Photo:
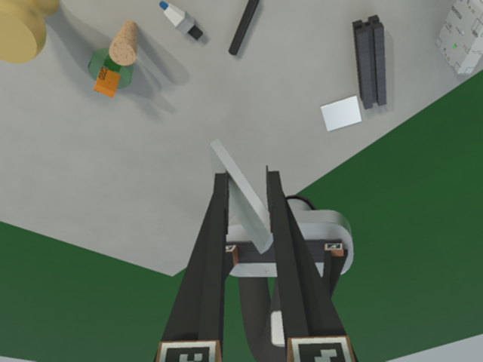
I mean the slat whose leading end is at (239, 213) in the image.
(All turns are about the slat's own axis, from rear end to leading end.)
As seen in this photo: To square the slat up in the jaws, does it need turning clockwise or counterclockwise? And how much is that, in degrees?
clockwise, 30.9 deg

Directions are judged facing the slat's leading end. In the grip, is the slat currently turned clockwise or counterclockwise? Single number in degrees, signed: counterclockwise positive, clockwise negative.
-30.9

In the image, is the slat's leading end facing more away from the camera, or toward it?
away
